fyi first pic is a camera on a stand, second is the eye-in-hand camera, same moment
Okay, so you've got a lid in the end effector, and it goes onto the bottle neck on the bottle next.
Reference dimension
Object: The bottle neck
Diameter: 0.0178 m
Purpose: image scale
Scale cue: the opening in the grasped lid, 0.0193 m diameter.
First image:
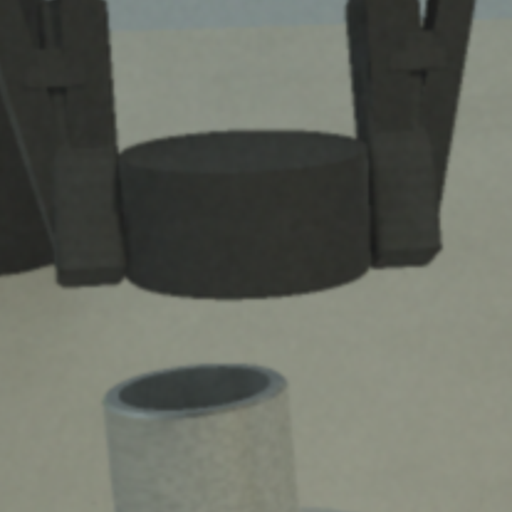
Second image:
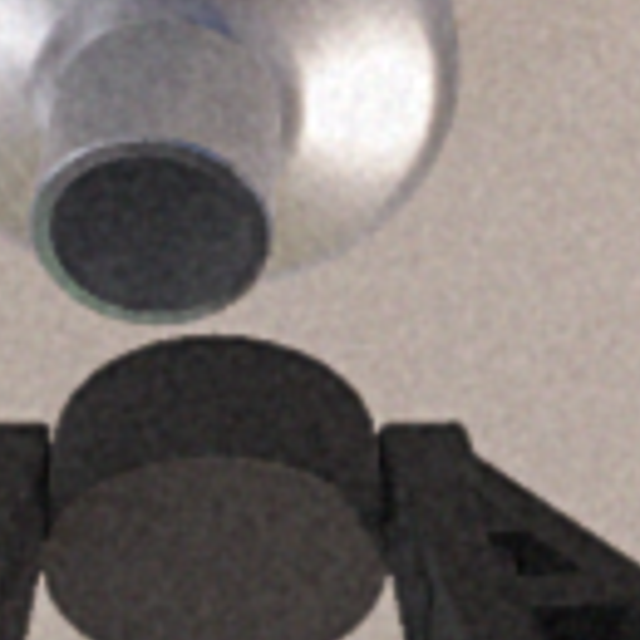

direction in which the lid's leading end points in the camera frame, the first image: [0.03, 0.97, 0.25]
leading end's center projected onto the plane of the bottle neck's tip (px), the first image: (260,404)
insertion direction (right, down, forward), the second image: [0.06, -0.55, 0.83]
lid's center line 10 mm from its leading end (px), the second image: (215,559)
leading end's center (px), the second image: (215,449)
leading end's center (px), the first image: (248,272)

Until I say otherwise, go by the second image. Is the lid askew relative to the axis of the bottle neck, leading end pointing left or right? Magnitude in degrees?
left, 3 degrees

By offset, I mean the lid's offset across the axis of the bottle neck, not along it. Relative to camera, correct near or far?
Near

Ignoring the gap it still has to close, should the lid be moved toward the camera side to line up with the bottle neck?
Yes
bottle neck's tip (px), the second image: (149,237)
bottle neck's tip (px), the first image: (194,387)
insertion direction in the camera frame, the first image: [0.08, 0.96, 0.26]
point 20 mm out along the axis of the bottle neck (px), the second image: (122,438)
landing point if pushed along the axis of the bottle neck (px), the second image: (224,327)

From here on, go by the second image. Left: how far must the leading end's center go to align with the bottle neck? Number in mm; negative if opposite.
6.1
